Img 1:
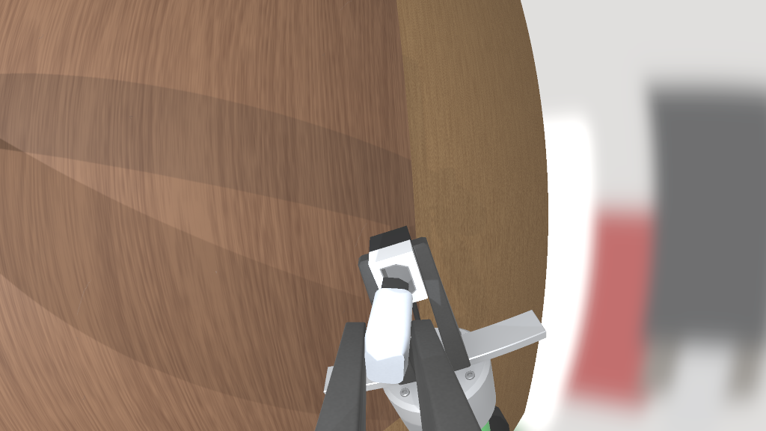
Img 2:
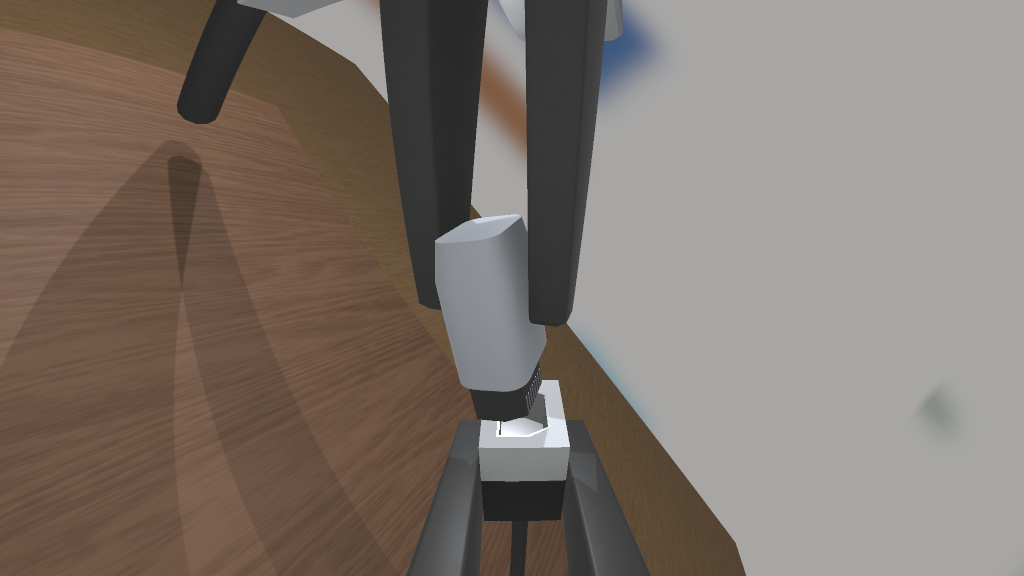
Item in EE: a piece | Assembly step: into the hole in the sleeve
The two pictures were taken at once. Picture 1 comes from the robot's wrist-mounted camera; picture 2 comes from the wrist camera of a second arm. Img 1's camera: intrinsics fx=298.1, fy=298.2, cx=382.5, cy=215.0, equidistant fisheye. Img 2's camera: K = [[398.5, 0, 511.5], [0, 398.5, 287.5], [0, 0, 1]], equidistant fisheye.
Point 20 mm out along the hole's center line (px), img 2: (524, 325)
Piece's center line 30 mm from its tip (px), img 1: (386, 355)
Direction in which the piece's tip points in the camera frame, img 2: [0.16, 0.92, 0.36]
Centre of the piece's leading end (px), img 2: (513, 397)
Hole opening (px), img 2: (523, 410)
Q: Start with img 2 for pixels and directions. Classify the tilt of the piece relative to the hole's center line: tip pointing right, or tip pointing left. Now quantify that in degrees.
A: Right, 9°
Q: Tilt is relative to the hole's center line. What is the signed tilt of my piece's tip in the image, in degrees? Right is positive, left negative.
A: 9°
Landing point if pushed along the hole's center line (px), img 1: (395, 286)
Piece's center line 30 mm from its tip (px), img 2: (485, 254)
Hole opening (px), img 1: (399, 282)
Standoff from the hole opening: 5 mm
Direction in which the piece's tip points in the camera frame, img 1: [0.13, -0.41, 0.90]
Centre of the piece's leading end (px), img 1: (396, 293)
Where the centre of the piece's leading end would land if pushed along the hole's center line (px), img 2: (513, 415)
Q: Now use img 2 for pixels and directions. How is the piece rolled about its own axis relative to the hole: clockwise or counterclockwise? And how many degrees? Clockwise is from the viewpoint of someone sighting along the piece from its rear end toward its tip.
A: Clockwise, 18°
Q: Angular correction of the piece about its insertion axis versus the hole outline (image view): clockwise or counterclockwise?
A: counterclockwise
